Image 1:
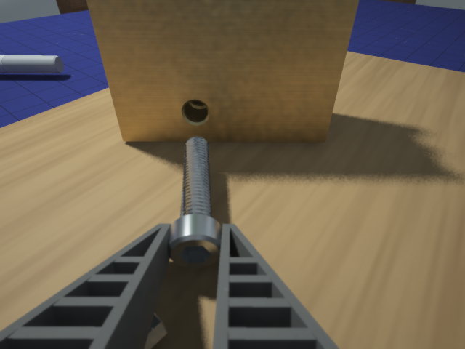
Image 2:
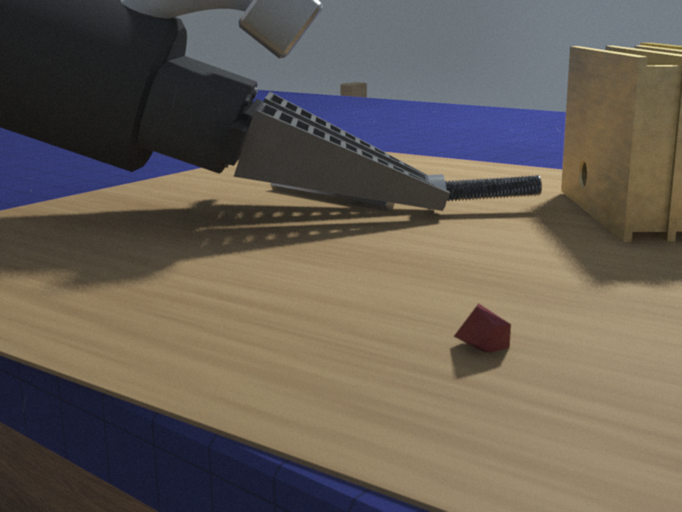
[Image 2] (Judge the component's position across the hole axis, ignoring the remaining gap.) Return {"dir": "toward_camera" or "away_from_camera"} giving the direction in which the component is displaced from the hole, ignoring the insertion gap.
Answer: {"dir": "toward_camera"}

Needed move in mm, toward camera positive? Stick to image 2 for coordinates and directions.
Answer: -1 mm

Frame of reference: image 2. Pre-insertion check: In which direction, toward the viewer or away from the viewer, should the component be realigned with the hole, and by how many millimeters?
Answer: Away from the viewer, 1 mm

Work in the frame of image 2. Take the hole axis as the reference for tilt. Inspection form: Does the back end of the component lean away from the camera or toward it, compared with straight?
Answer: The back end leans 4.3° toward the camera.

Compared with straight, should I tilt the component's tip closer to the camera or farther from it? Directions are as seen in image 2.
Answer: Closer to the camera.

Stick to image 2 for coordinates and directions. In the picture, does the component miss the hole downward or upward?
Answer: It misses downward in the picture.

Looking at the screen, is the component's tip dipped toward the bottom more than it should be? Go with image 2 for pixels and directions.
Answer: No

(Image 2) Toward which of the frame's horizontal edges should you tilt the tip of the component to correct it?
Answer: Toward the bottom edge

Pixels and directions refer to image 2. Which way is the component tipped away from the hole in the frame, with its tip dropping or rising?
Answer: rising
